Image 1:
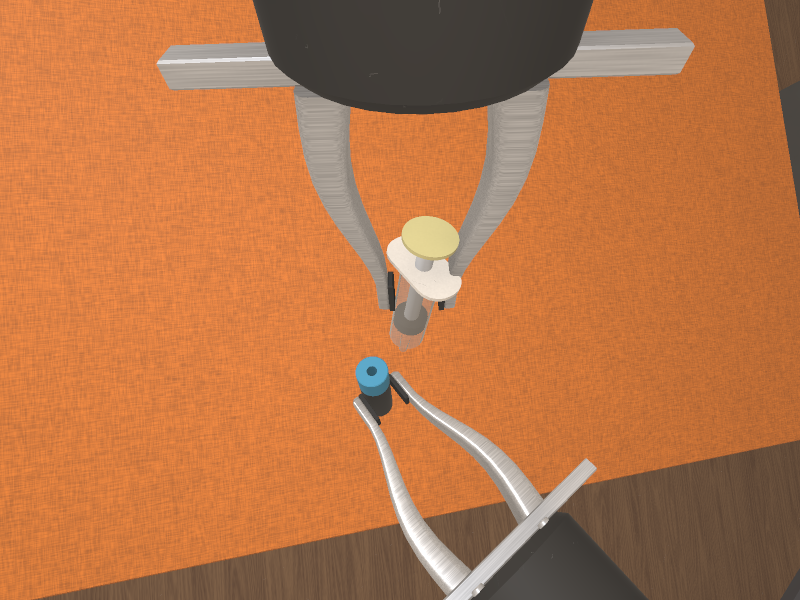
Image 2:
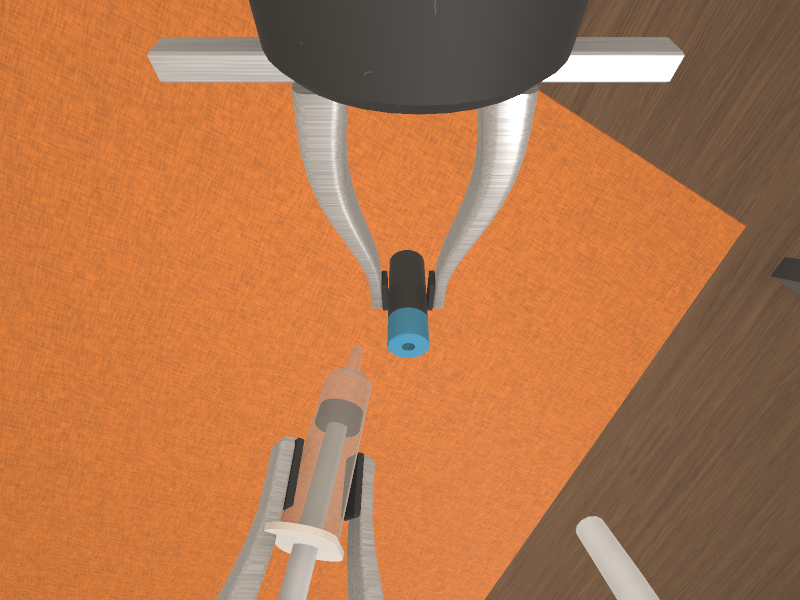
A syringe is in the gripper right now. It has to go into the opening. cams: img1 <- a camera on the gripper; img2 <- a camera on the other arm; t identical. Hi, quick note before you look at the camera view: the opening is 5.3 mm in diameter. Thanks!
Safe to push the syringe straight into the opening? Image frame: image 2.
Not yet. Swing the syringe's rear end 8 deg right and 3 deg to the far side, pivoting on its leading end. Shift the syringe 20 mm right and 1 mm to the near side. Then guide it straight in.
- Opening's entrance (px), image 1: (371, 371)
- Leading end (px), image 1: (402, 348)
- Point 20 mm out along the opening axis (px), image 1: (367, 353)
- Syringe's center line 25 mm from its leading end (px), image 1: (409, 322)
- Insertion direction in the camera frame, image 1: [0.03, 0.57, 0.82]
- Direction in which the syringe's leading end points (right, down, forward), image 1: [-0.11, 0.59, 0.80]
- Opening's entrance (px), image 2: (408, 346)
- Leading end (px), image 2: (357, 348)
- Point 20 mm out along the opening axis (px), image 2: (409, 394)
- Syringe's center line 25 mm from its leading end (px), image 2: (342, 407)
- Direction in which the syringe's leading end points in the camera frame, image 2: [0.13, -0.70, 0.70]
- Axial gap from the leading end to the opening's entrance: 1 mm
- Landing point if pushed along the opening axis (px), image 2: (357, 347)
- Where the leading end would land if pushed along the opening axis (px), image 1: (402, 349)
